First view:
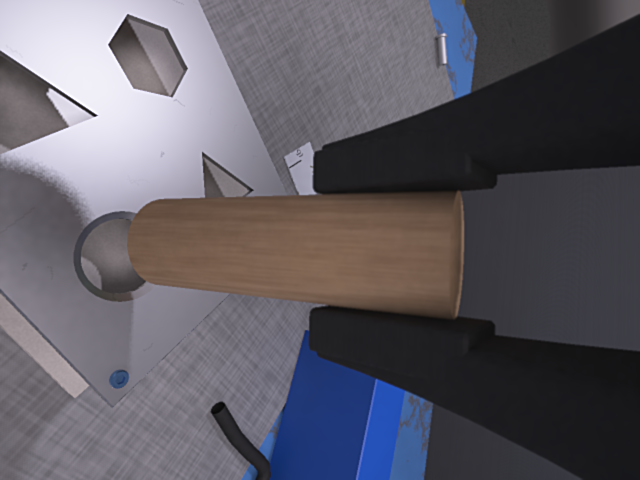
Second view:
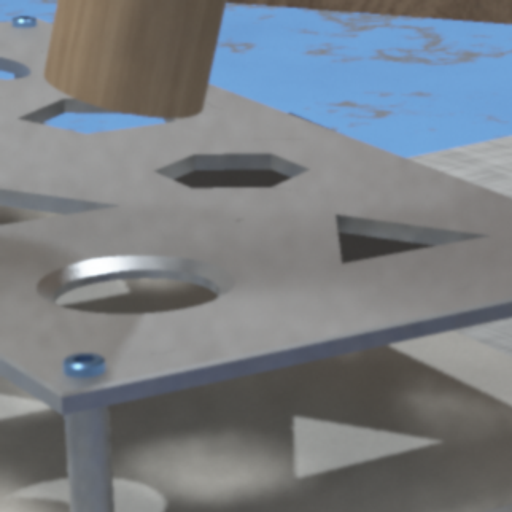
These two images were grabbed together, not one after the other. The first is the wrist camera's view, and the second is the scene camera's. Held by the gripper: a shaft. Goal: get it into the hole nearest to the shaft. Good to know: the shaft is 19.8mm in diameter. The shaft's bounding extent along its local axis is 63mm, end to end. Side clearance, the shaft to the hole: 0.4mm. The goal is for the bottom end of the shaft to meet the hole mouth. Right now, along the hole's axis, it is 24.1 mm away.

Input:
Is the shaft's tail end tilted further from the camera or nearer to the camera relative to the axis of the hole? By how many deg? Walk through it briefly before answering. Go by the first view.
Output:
Leading end at [166, 242]
50 mm back along its center line: [375, 251]
If it were straight, that would be at [340, 243]
The difference has a component of 43.0 px further from the camera
At about 3.58 px/mm, that's 43.0 / 3.58 = 12.0 mm
Its tail end leans asin(12.0 / 50) = 14° that way, so its leading end points nearer to the camera
Final answer: further, 14°

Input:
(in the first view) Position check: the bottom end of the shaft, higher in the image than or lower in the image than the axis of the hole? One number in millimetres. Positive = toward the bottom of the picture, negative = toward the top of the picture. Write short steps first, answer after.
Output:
Leading end at [166, 242], hole at [125, 256]
Gap along the axis ≈ 24.1 mm
Pushed straight in, it lands at [121, 241]
Its miss has a component of 14.5 px toward the top of the picture
Scale that way ≈ 3.67 px/mm
Offset = 14.5 / 3.67 = 4.0 mm
Final answer: -4.0

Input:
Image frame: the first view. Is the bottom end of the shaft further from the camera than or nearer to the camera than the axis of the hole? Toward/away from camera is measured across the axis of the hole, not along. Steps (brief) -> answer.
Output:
The first view: leading end at [166, 242], hole at [125, 256]
The second view: leading end at [124, 90], hole at [136, 283]
Let g be the gap along the axis, d the offset away from the first view's camera, and s the offset downward in the first view
s ≈ -3.9 mm
In the first view it looks 8.0 mm out along the axis: 0.38 g + 0.92 d + 0.04 s = 8.0
In the second view it looks 24.2 mm out along the axis: 0.95 g - 0.06 d - 0.29 s = 24.2
Solving: g = 24.2 mm, d = -1.1 mm
Final answer: nearer

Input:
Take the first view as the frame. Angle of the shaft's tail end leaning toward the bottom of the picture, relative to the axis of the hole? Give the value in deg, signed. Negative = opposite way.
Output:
1
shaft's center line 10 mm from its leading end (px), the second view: [139, 14]
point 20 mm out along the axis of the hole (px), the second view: [129, 130]
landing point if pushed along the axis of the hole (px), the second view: [133, 274]
